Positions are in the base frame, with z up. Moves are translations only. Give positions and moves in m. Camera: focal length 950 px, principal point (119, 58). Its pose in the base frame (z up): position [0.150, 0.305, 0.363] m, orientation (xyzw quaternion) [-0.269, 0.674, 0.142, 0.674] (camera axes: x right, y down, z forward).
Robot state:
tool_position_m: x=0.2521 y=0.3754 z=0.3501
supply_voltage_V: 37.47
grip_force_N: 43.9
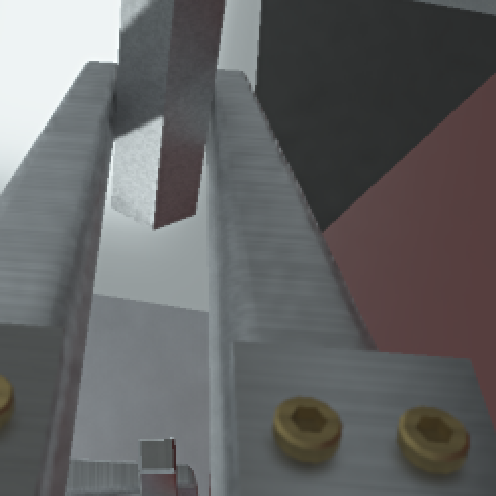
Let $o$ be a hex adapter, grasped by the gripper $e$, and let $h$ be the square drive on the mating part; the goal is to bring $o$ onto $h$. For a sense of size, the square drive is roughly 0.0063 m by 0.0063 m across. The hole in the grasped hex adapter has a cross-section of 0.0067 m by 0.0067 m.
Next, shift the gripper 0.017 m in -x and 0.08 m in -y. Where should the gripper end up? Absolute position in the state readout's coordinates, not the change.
x=0.2351 y=0.2954 z=0.3501

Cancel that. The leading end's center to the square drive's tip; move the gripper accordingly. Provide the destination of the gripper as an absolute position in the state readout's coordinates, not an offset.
x=0.2508 y=0.4303 z=0.3390
